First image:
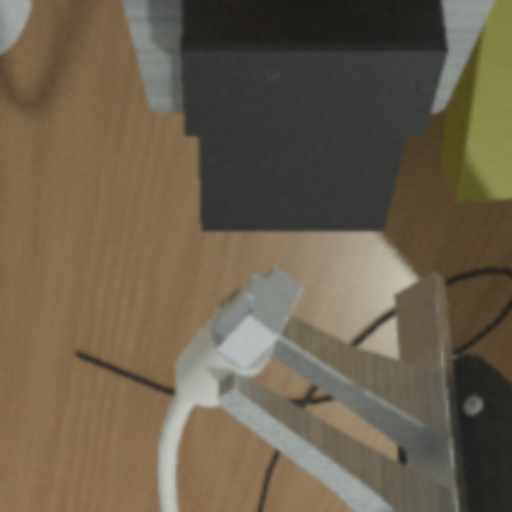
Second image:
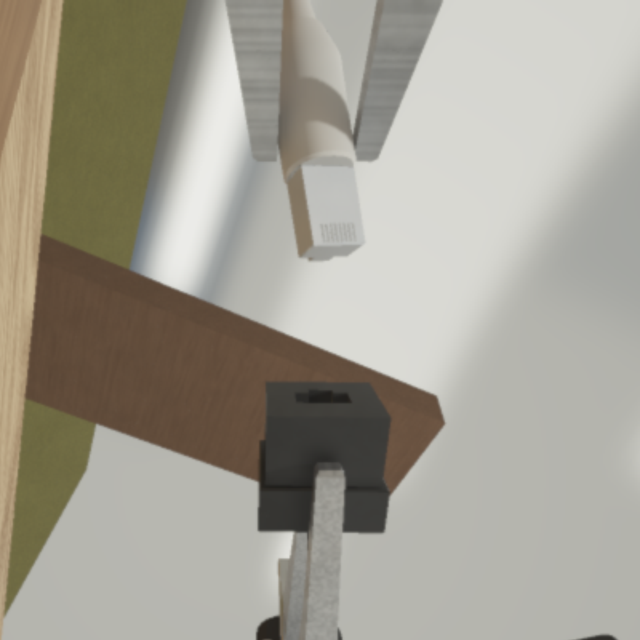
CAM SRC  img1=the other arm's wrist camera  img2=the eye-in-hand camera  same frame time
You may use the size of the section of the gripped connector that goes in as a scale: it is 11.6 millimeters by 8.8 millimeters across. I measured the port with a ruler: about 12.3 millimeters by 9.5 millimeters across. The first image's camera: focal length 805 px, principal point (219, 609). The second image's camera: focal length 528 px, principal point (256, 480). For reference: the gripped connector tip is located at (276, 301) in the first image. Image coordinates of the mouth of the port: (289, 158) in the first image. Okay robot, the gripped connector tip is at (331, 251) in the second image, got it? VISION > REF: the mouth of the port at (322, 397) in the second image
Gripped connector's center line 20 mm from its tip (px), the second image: (315, 147)

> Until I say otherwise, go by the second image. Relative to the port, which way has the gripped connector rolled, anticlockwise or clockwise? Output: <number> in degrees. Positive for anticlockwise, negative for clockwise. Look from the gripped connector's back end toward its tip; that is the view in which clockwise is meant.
24

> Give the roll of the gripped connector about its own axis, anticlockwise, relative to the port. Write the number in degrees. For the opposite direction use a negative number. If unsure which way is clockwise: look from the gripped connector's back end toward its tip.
24
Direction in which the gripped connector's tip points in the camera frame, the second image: [0.17, 0.98, 0.08]
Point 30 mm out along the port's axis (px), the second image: (332, 253)
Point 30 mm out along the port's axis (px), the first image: (275, 300)

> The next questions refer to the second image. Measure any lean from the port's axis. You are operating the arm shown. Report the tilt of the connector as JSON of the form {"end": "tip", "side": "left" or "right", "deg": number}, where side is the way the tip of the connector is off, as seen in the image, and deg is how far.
{"end": "tip", "side": "right", "deg": 13}

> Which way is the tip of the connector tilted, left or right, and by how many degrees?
Right, 13 degrees
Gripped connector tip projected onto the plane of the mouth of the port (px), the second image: (322, 398)
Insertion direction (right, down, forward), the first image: [0.00, -0.30, -0.95]
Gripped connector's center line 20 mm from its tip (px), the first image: (232, 346)
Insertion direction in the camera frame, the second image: [-0.01, 0.89, 0.45]

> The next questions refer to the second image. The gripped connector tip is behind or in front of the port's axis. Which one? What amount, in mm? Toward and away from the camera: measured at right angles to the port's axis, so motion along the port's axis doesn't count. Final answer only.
0 mm
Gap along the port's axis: 30 mm

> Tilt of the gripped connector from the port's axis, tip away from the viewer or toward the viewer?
Toward

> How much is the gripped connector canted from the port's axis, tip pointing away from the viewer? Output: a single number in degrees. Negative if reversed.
-21
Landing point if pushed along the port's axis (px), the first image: (291, 158)

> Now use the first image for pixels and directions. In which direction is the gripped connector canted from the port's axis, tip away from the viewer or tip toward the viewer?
Toward

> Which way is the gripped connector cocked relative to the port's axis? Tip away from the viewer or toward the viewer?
Toward

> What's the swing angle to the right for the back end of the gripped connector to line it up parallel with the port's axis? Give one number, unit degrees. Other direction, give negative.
23
